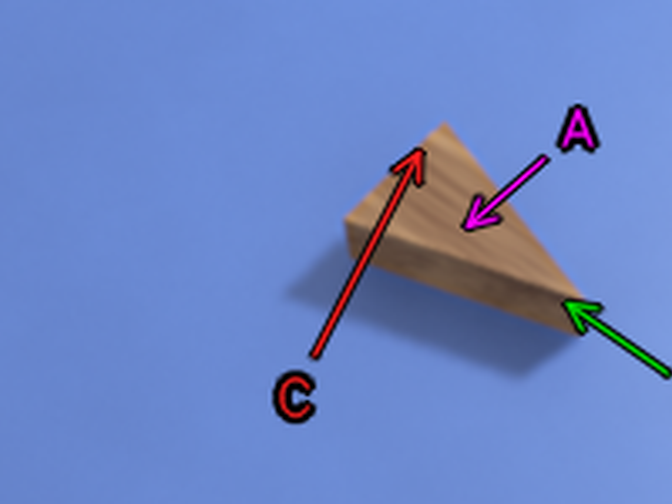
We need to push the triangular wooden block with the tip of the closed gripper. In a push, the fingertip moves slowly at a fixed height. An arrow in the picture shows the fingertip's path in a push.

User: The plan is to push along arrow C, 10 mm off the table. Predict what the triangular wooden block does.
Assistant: It slides, and turns clockwise by about 65° (seen from above).
